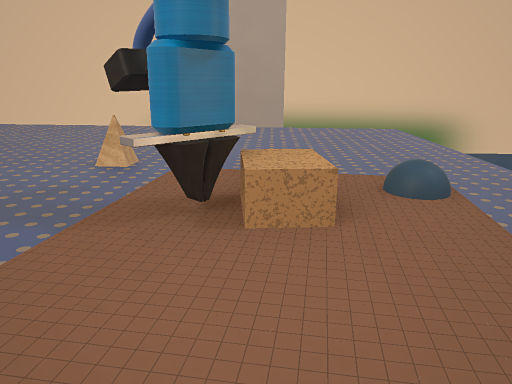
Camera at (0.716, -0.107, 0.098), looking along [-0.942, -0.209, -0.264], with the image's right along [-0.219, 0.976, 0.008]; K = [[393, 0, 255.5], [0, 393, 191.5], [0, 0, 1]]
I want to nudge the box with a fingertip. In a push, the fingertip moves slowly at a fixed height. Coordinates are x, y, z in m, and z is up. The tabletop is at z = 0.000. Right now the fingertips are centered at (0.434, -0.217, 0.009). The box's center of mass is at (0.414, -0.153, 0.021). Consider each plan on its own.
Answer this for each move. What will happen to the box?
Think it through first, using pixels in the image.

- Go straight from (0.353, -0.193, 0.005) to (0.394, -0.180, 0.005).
Center of mass: (282, 183)
Path: (251, 182) to (254, 194)
Looking along the push, its line passes 0.020 m right of the center of mass.
Pushing on the right turns it counterclockwise.
Answer: It slides, and turns counterclockwise by about 30° (seen from above).

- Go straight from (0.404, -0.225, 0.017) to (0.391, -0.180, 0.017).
Center of mass: (282, 183)
Path: (201, 181) to (255, 180)
Looking along the push, its line passes 0.030 m left of the center of mass.
Pushing on the left turns it clockwise.
Answer: It slides, and turns clockwise by about 25° (seen from above).
